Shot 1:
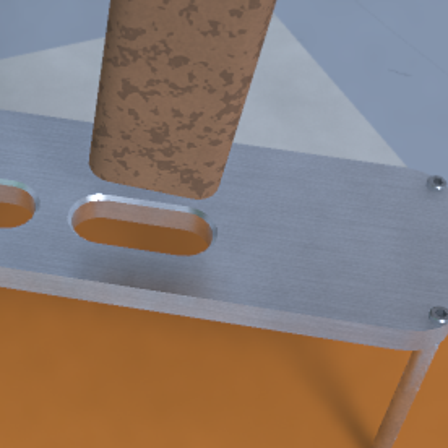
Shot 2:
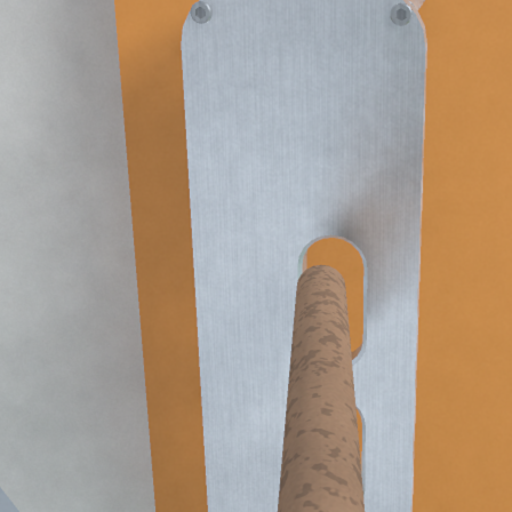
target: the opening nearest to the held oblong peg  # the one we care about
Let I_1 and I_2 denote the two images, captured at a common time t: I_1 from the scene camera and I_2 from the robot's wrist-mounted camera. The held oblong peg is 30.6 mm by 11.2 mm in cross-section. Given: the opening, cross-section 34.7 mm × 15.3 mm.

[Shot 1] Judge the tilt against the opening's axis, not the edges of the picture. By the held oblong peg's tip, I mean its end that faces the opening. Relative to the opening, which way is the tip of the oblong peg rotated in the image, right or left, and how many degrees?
Left, 4 degrees
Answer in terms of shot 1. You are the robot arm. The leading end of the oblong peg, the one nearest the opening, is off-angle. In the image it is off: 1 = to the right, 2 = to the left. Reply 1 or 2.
2
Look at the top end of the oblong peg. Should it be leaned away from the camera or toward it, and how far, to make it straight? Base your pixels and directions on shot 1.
Away from the camera, 10 degrees
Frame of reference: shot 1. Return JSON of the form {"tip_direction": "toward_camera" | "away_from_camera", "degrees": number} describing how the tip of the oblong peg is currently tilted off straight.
{"tip_direction": "away_from_camera", "degrees": 10}
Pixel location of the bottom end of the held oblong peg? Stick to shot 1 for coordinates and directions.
(154, 171)
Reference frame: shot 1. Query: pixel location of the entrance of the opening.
(142, 224)
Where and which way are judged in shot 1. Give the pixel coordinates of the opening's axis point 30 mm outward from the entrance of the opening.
(152, 124)
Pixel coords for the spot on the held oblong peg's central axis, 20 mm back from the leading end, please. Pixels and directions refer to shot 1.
(167, 111)
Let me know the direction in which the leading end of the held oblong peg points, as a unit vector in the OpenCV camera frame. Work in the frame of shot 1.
[-0.07, 0.46, 0.89]
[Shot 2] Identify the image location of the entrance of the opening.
(332, 304)
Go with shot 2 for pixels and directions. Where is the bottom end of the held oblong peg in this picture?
(321, 328)
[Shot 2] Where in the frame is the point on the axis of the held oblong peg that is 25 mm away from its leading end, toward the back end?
(321, 371)
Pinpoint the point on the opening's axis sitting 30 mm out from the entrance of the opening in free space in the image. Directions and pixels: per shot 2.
(311, 359)
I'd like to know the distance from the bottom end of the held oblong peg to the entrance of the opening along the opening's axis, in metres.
0.0170
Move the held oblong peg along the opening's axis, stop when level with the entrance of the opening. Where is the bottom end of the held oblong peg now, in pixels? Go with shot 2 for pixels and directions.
(332, 299)
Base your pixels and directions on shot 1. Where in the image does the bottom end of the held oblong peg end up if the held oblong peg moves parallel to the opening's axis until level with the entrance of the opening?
(148, 225)
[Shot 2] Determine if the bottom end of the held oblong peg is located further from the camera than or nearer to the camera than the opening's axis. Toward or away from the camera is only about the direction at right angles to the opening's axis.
Nearer
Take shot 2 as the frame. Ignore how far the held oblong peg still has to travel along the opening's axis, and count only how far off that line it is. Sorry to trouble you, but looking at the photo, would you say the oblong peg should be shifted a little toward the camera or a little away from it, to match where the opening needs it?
away
